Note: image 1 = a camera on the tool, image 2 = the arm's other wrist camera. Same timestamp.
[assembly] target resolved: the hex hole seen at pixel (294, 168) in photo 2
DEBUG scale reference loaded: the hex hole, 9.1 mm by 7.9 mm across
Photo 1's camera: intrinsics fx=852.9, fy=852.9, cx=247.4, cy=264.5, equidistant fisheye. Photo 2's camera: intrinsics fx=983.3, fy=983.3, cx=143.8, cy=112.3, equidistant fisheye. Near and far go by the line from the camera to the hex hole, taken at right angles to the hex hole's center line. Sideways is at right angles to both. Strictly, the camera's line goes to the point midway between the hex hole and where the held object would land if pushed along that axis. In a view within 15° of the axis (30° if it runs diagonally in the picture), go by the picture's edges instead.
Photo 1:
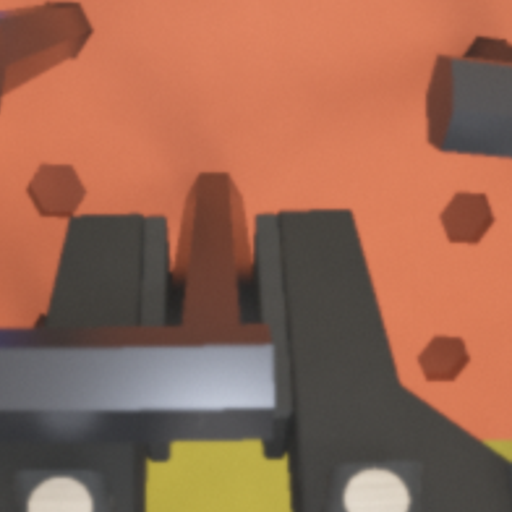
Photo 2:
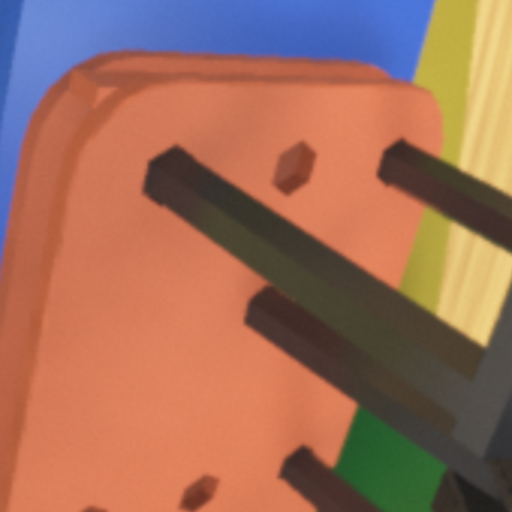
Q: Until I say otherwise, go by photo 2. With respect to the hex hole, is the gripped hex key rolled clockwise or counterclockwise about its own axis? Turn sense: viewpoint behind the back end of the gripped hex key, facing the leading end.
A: counterclockwise

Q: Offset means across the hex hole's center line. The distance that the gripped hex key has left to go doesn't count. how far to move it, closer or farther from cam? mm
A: closer, 11.4 mm

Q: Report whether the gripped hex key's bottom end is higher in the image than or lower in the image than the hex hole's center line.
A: lower

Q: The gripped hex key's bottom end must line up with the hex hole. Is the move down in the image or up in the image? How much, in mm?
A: up, 19.9 mm

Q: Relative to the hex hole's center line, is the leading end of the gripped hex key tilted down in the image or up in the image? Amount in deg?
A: down, 2°

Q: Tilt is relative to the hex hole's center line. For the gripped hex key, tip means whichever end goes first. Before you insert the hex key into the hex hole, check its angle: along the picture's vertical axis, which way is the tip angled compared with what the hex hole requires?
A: Down

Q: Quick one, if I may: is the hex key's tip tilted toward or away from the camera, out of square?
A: Toward

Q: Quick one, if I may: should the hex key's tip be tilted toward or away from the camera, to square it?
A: Away
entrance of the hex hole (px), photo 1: (56, 191)
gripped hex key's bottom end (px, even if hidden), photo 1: (214, 196)
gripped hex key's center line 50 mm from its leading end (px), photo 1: (212, 311)
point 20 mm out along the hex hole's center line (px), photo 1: (28, 230)
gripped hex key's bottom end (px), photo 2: (260, 305)
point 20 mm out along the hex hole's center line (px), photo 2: (393, 227)
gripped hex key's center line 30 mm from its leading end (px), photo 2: (406, 404)
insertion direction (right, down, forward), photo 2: [-0.56, -0.35, 0.75]
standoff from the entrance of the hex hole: 0.3 mm
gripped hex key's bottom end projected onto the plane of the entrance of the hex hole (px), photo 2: (259, 304)
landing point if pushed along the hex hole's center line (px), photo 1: (214, 196)

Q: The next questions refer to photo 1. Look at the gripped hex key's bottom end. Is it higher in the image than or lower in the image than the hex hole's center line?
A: lower

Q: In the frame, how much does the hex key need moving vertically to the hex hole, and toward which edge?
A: 1.2 mm, toward the top edge
